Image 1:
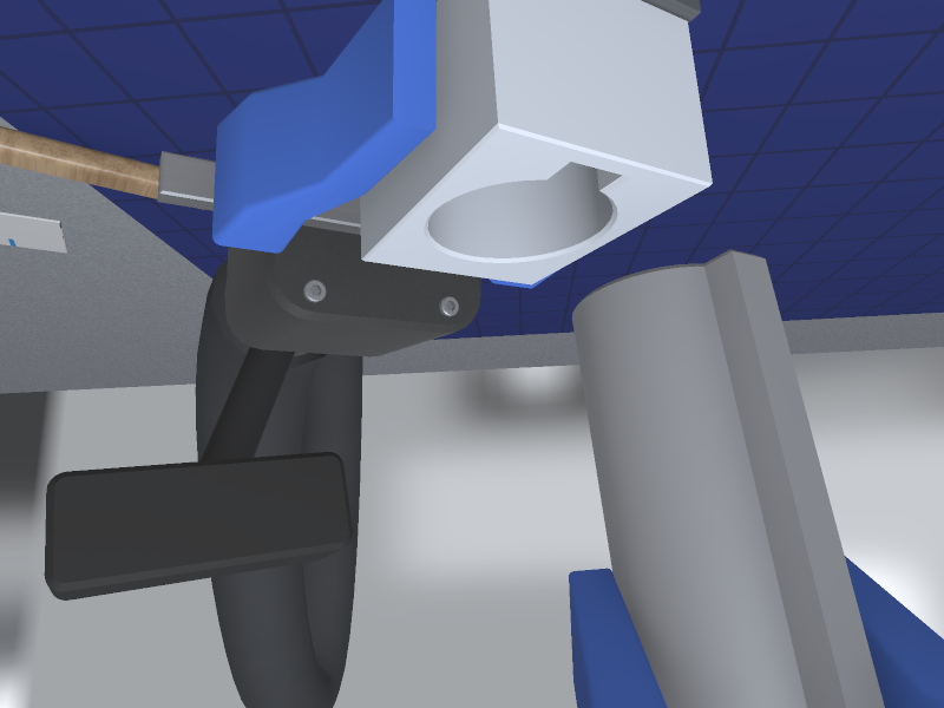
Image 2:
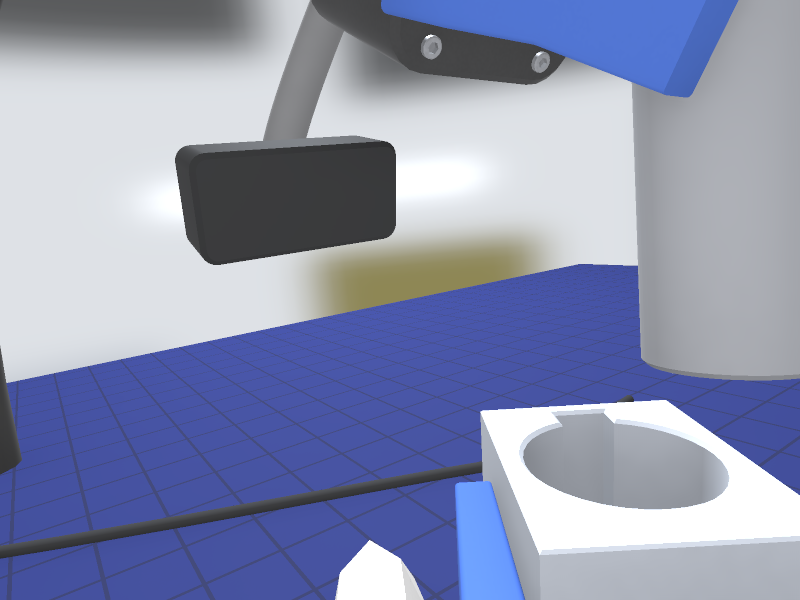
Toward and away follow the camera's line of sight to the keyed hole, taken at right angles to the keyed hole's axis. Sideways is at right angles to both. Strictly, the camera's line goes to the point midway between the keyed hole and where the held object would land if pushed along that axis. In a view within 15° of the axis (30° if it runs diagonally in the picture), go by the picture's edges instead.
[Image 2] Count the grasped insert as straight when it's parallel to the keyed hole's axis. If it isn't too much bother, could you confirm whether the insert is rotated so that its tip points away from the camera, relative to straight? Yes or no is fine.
No
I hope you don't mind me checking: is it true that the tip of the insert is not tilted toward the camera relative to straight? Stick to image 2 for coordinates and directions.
No
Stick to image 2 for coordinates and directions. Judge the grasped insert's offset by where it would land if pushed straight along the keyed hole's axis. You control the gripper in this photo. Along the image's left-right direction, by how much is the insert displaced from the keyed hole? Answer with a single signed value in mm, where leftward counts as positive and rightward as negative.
-15.7 mm
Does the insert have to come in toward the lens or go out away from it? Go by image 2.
in
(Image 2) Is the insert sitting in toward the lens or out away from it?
out
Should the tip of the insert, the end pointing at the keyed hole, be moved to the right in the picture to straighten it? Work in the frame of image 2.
No
